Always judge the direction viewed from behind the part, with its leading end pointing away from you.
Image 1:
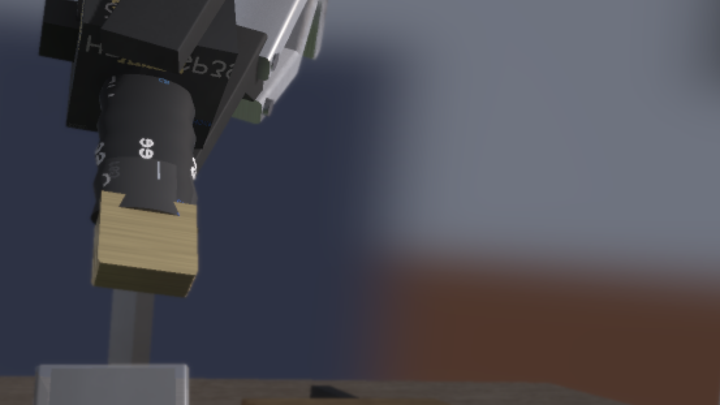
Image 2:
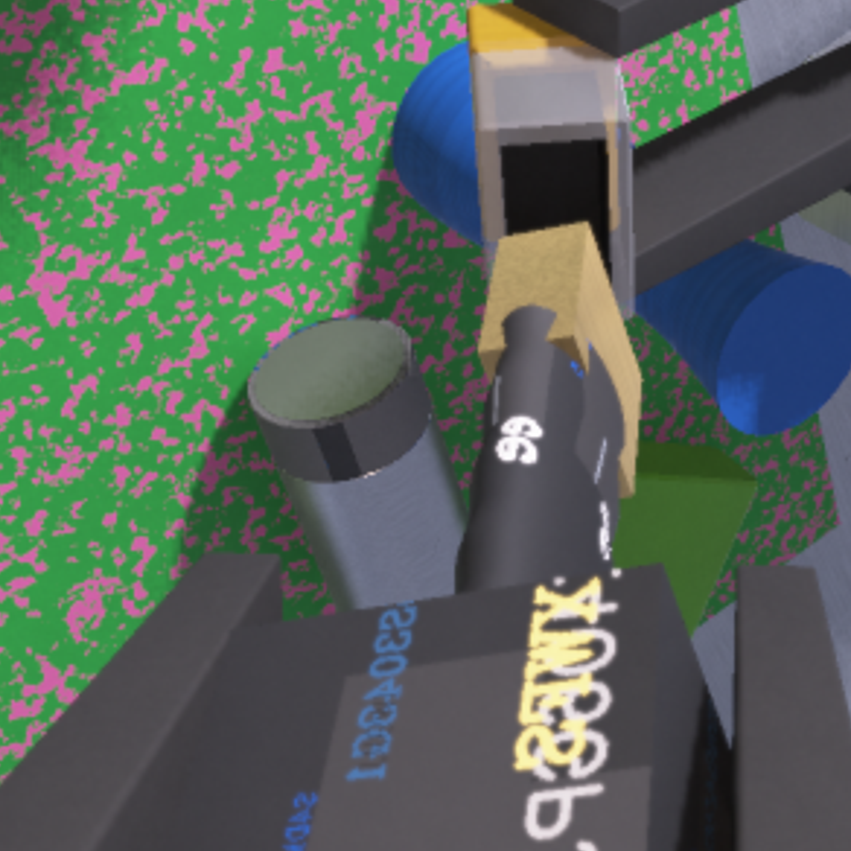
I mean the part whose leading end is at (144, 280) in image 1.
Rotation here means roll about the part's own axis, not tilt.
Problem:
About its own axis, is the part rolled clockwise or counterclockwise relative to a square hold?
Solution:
counterclockwise
